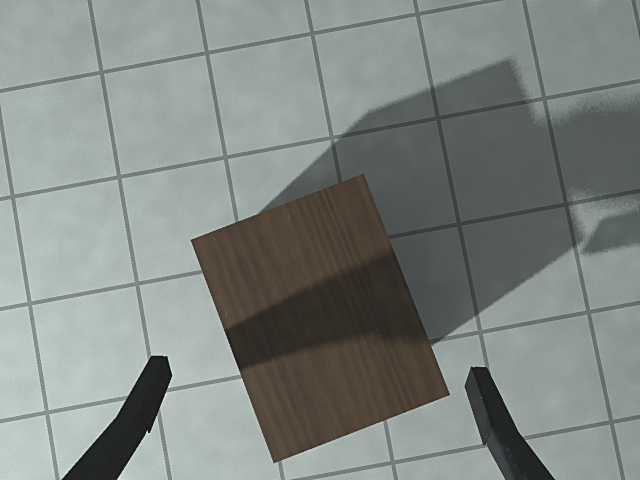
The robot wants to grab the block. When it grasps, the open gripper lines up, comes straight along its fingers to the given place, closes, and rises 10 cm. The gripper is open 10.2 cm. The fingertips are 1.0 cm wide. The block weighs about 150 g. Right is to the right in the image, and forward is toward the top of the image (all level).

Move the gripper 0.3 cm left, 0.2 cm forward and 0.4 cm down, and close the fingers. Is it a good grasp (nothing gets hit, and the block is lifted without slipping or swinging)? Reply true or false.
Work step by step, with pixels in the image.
Open fingertips: (165, 355) and (453, 366)
Their height above the table: 4.3 cm
Way in: clear.
The fingers overlap it by 1.3 cm from their tips.
Width at the pads: 7.0 cm
Once gripped, the pads press on it about 10° from head-on.
Weight: about 150 g
Center of mass: (319, 307)
The pads can hold that.
Answer: true

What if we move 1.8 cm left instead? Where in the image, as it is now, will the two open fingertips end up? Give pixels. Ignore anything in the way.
(119, 365) and (416, 376)

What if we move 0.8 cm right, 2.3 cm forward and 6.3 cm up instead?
(92, 333) and (619, 351)
